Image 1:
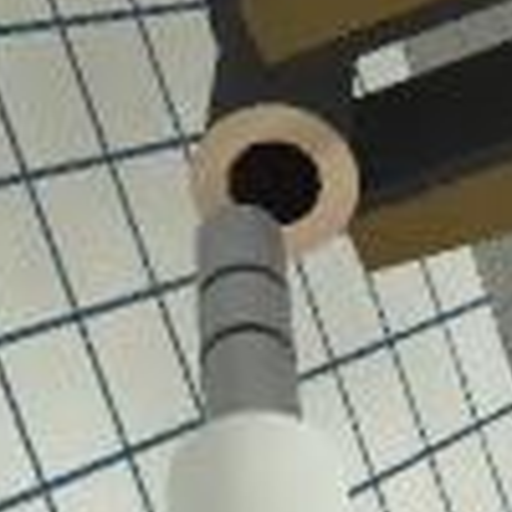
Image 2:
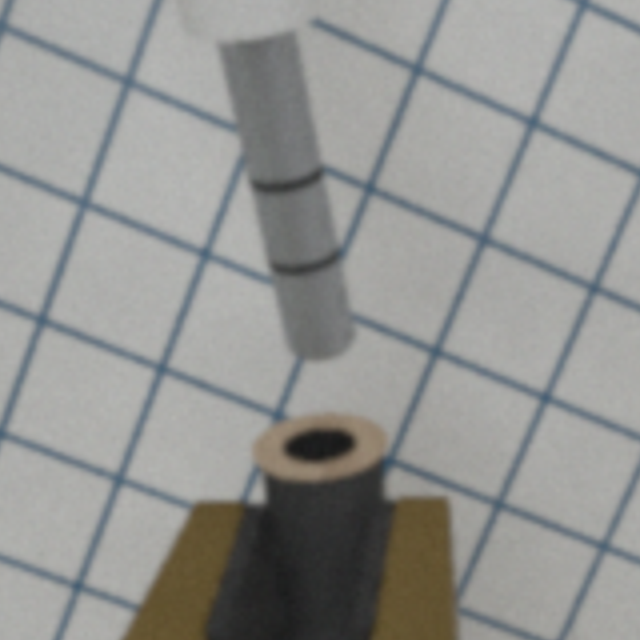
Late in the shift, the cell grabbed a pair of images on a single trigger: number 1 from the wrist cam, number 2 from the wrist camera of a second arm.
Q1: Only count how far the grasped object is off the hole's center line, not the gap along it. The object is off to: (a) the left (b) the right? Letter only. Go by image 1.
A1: a
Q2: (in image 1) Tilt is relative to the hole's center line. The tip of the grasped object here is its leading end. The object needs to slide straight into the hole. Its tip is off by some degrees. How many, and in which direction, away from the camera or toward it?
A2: 2 degrees, toward the camera.
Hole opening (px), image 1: (274, 183)
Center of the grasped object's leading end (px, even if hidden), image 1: (239, 236)
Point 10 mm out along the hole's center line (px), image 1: (267, 246)
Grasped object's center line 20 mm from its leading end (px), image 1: (250, 393)
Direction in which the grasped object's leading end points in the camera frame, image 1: [-0.11, -0.64, 0.76]
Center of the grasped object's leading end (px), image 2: (323, 349)
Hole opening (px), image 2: (320, 445)
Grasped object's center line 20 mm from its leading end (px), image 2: (278, 138)
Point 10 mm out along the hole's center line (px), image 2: (308, 347)
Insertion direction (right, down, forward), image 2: [0.02, 0.84, 0.55]
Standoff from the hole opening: 8.9 mm
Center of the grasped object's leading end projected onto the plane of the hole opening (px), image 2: (333, 435)
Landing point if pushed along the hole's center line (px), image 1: (246, 180)
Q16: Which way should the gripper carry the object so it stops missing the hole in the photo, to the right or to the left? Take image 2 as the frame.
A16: It should carry it to the left.
